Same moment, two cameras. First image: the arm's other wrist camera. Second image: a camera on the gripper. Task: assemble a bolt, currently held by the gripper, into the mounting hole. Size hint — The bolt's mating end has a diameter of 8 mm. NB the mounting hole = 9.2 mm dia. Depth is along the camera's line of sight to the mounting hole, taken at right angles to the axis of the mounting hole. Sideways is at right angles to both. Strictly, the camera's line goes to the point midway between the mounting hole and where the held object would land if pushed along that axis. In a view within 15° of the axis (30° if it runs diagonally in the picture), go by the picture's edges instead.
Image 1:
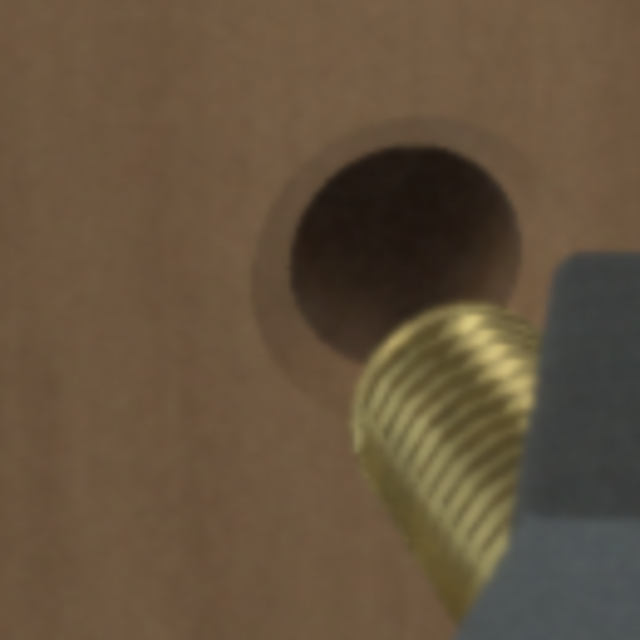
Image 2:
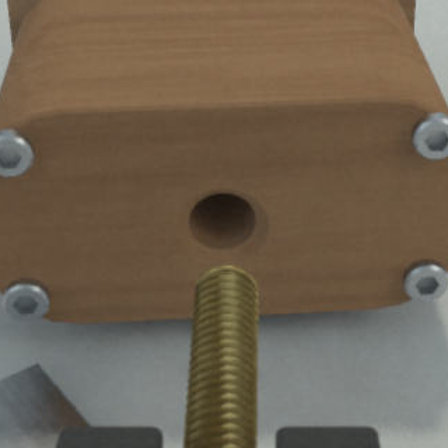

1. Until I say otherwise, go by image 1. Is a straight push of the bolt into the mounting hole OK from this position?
No. Tilt the bolt's rear end 6° left and 6° towards the camera, pivoting on its leading end. Then push it straight in.
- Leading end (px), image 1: x=454, y=402
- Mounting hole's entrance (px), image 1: x=412, y=272
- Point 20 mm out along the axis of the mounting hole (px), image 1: x=497, y=473
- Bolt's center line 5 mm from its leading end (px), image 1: x=496, y=464
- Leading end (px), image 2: x=226, y=287
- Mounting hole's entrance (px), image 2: x=222, y=228
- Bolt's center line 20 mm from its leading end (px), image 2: x=221, y=420
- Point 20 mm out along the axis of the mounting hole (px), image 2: x=229, y=324
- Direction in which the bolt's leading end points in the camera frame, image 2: [0.00, -0.54, 0.84]
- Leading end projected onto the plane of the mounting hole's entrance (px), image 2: x=222, y=225
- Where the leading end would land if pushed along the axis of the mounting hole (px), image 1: x=401, y=273
